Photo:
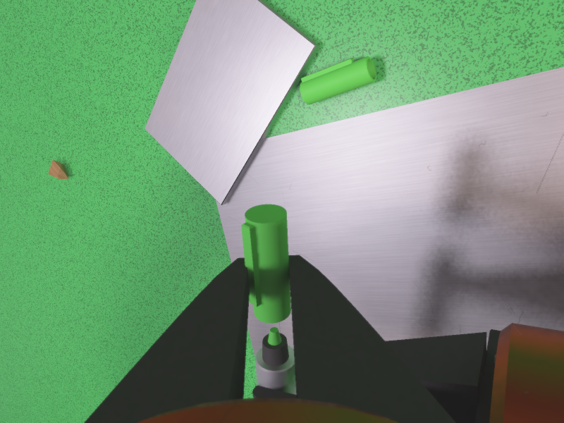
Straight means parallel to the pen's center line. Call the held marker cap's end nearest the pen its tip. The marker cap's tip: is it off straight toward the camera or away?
Away, by 3°.
